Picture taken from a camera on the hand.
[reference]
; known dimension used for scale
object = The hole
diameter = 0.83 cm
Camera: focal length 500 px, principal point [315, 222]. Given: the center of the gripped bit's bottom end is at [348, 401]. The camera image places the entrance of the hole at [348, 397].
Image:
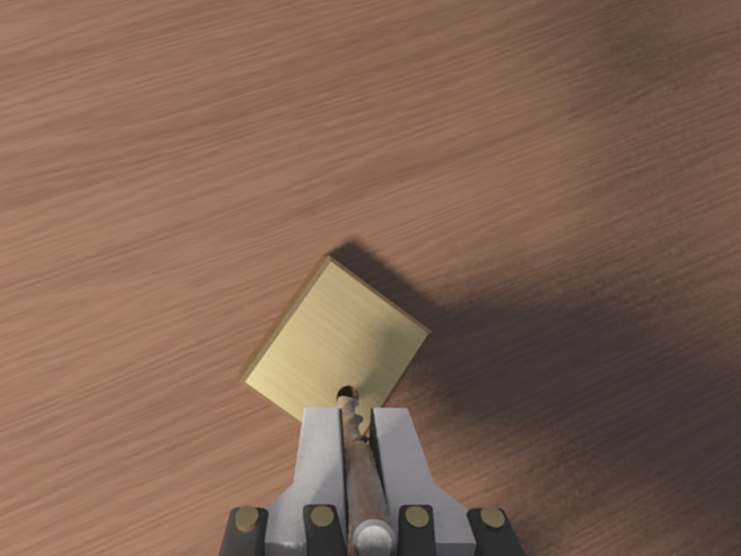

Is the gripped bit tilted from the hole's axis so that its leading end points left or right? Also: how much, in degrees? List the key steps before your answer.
Leading end at [348, 401]
50 mm back along its center line: [357, 453]
If it were straight, that would be at [388, 447]
The difference has a component of 30.0 px left
At about 3.74 px/mm, that's 30.0 / 3.74 = 8.0 mm
Its tail end leans asin(8.0 / 50) = 9° that way, so its leading end points right
Answer: right, 9°

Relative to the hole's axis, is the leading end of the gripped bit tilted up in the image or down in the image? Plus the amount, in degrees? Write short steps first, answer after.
Leading end at [348, 401]
50 mm back along its center line: [357, 453]
If it were straight, that would be at [388, 447]
The difference has a component of 5.0 px down in the image
At about 4.02 px/mm, that's 5.0 / 4.02 = 1.2 mm
Its tail end leans asin(1.2 / 50) = 1° that way, so its leading end points up in the image
Answer: up, 1°

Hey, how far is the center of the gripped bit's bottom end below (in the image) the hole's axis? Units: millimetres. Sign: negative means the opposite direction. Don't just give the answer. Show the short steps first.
Leading end at [348, 401], hole at [348, 397]
Gap along the axis ≈ 4.8 mm
Pushed straight in, it lands at [345, 398]
Its miss has a component of 1.1 px down in the image
Scale that way ≈ 2.8 px/mm
Offset = 1.1 / 2.8 = 0.4 mm
Answer: 0.4
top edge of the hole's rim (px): [348, 386]
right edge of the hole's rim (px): [359, 397]
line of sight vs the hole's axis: 17°
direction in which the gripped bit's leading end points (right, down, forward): [0.01, 0.09, 1.00]
